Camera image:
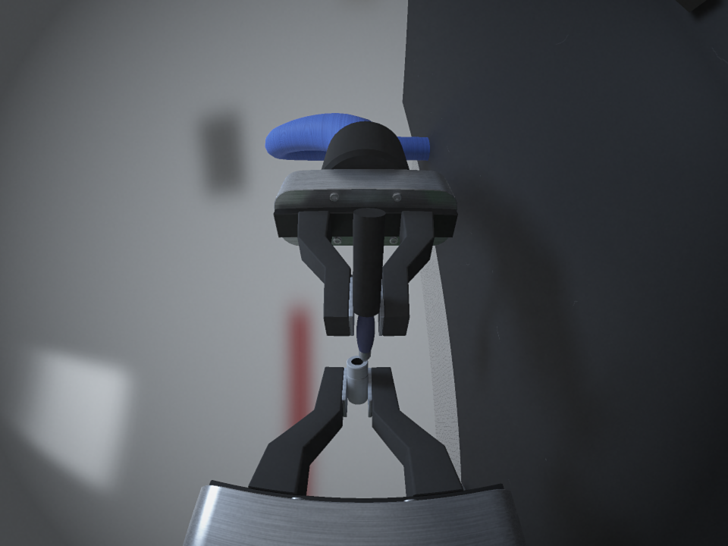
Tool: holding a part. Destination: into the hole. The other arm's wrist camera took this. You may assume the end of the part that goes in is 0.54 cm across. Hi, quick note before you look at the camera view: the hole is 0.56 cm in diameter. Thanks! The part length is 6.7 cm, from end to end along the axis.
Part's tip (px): (364, 359)
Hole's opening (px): (357, 361)
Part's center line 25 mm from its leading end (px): (366, 315)
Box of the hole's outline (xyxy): [351, 357, 363, 365]
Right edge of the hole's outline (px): (363, 361)
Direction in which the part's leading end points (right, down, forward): [-0.02, 0.88, 0.48]
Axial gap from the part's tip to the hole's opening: 1.5 mm
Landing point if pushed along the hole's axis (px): (364, 362)
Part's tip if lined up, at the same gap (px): (357, 358)

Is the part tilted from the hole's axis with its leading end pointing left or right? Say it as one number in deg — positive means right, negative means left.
-1

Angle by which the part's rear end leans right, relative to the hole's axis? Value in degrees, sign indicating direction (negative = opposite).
1

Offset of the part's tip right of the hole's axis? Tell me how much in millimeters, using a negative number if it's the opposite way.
3.3

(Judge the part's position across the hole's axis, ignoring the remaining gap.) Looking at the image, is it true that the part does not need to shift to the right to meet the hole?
Yes

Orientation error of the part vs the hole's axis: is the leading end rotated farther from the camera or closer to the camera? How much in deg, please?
8° farther

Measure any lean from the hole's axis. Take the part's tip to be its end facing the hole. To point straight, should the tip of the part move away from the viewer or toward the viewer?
toward
